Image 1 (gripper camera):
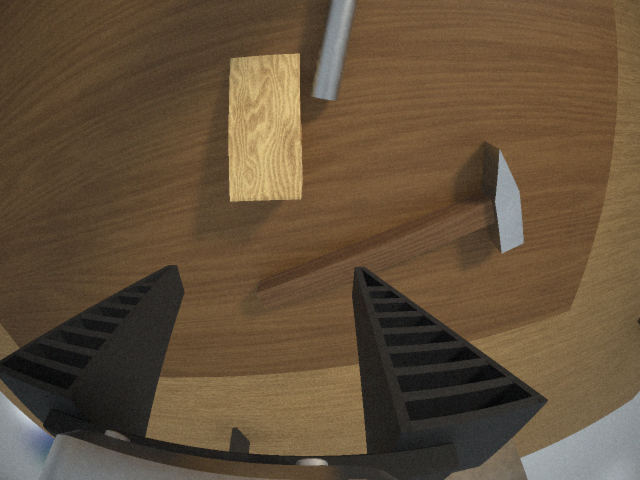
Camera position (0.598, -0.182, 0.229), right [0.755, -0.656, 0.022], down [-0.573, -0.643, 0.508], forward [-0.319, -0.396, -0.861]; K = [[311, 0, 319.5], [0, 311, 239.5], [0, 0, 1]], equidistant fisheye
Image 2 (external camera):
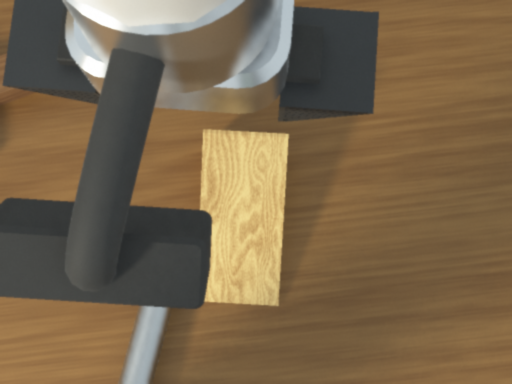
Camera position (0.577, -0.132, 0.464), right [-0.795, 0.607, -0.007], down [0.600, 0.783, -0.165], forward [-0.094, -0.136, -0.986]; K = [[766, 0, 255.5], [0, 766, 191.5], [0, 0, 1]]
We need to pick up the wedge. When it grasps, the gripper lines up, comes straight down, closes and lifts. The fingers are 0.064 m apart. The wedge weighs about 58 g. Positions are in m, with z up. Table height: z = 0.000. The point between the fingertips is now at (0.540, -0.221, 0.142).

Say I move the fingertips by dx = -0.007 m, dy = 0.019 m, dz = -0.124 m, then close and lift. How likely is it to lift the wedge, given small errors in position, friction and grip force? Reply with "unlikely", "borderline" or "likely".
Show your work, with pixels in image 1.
Open fingertips: (218, 160) and (307, 158)
Their height above the table: 0.018 m
Way in: clear.
The fingers overlap it by 0.014 m from their tips.
Width at the pads: 0.048 m
Once gripped, the pads press on it head-on.
Weight: about 58 g
Center of mass: (266, 142), 0.011 m horizontally from the middle of where it's gripped
The pads can hold that.
Answer: likely
